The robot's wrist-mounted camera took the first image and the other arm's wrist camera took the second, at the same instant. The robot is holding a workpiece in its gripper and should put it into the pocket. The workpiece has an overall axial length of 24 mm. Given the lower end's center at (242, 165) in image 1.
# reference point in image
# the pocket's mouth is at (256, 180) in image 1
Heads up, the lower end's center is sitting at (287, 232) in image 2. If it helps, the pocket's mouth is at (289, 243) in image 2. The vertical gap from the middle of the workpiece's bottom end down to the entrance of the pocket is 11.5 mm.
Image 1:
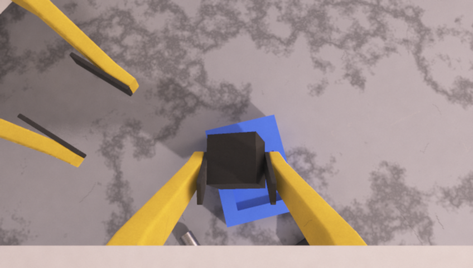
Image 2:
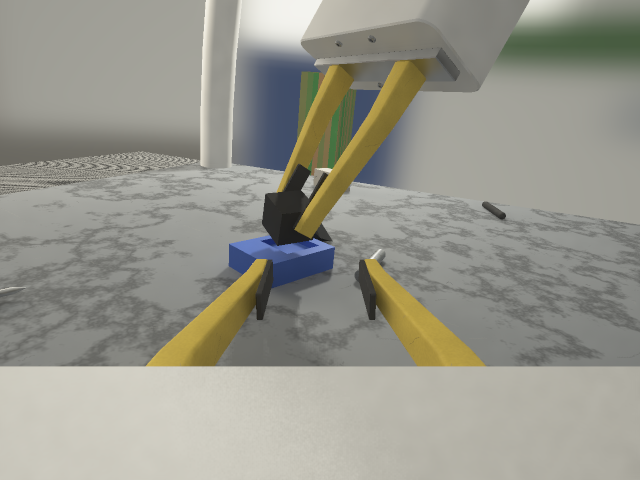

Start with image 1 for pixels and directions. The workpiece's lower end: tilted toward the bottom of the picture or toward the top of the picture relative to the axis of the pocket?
down
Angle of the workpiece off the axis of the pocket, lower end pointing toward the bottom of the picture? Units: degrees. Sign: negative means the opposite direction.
3
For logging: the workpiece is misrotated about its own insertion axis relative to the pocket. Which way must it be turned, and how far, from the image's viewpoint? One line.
counterclockwise 14 degrees
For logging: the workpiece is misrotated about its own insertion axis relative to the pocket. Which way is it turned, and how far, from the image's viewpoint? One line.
clockwise 14 degrees
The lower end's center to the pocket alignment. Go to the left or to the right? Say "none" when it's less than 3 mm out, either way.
right
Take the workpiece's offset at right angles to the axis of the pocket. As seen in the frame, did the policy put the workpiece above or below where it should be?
Above
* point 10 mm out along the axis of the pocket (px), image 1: (257, 178)
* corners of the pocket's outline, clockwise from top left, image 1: (226, 161), (273, 150), (286, 198), (237, 210)
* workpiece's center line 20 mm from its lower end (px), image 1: (232, 159)
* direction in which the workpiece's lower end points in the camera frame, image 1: [0.27, 0.25, 0.93]
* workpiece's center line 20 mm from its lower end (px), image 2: (291, 206)
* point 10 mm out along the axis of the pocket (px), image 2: (290, 229)
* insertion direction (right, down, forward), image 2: [-0.08, 0.94, 0.32]
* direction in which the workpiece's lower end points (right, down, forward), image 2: [-0.18, 0.82, 0.55]
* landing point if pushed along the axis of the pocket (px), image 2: (286, 248)
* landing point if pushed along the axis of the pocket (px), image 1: (242, 168)
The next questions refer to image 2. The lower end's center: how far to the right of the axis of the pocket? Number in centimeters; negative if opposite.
-0.2
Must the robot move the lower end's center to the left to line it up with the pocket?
no
